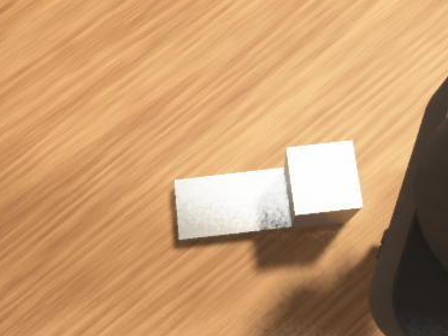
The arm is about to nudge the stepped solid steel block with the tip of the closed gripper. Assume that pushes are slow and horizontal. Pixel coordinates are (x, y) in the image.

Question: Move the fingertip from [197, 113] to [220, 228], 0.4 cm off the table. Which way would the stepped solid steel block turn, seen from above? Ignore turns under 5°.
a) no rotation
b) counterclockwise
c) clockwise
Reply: b
